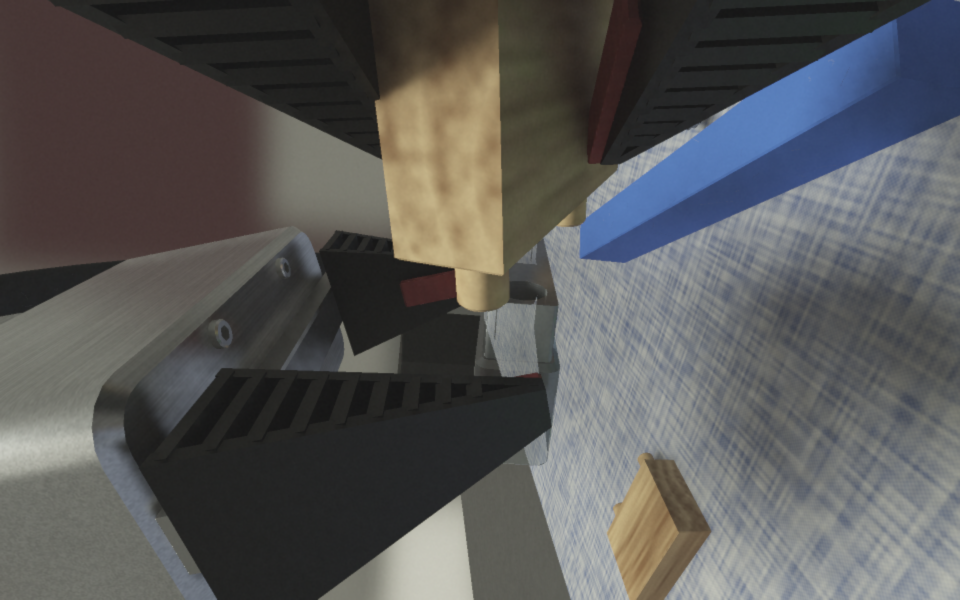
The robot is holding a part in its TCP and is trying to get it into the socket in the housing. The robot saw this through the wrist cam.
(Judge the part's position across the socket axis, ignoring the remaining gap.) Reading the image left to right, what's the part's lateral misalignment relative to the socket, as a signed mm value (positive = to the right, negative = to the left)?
+2.5 mm
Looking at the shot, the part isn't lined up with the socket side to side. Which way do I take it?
Left
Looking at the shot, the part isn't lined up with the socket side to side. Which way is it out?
Right
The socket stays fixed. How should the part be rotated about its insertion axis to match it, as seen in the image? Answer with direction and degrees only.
counterclockwise 24 degrees
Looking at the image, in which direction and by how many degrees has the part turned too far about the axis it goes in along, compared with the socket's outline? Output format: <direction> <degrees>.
clockwise 24
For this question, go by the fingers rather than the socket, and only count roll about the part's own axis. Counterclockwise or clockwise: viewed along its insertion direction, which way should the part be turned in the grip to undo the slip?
It should be turned counterclockwise in the grip.
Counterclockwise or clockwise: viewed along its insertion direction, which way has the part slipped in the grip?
It has slipped clockwise in the grip.
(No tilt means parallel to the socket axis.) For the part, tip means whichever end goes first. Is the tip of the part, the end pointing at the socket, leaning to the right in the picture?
Yes
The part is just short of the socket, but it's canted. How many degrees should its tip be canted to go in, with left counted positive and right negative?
+5°
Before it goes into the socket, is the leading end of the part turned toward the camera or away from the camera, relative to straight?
away
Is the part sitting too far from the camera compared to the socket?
No
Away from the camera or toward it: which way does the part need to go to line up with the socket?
away
